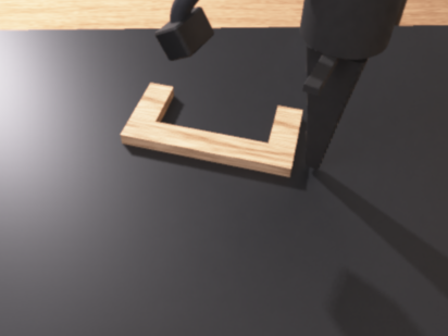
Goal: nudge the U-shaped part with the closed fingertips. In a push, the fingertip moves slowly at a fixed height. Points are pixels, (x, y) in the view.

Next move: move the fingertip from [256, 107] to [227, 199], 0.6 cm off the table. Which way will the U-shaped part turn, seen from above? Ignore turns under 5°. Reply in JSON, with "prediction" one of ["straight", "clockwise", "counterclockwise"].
{"prediction": "clockwise"}
